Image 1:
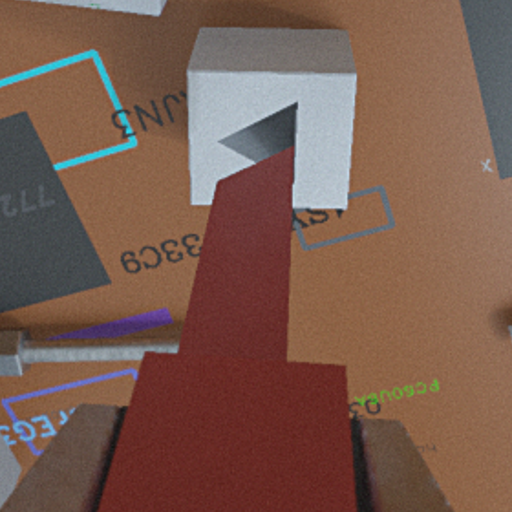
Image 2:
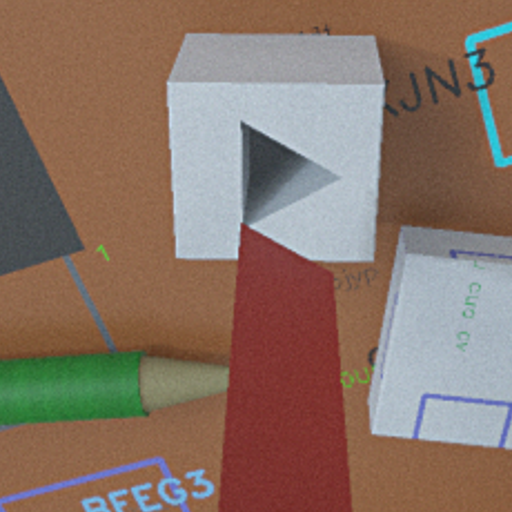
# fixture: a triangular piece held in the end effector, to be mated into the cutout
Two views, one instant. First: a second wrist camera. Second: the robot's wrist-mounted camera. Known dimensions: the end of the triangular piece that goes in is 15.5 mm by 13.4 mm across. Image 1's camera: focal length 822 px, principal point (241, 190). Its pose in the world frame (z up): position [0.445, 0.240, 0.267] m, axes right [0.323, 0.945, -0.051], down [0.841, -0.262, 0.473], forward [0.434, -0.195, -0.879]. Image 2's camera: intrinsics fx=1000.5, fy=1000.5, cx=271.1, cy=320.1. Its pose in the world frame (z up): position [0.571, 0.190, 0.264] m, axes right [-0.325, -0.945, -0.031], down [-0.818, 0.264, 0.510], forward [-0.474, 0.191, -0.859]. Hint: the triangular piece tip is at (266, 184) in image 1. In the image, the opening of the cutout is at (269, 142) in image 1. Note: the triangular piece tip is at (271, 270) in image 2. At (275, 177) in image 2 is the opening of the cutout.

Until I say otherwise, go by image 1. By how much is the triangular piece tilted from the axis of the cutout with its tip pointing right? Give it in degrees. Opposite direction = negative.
1.2
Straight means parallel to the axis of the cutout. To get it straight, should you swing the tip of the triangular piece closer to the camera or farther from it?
closer
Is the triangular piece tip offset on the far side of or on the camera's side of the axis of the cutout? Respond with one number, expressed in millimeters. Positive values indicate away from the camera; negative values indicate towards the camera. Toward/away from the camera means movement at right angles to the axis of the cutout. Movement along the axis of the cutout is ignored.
-3.8
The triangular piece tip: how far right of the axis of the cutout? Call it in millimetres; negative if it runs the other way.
-0.2
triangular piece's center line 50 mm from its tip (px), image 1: (249, 356)
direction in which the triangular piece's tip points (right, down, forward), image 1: [0.07, -0.43, 0.90]
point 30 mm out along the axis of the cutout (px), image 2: (269, 261)
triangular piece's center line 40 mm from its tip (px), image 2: (267, 454)
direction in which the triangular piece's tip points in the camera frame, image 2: [0.01, -0.55, 0.84]
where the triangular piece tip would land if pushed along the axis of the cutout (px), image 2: (275, 198)
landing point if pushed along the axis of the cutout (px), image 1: (269, 126)
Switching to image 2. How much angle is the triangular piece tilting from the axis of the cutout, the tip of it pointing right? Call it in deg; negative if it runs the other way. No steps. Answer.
-1.3
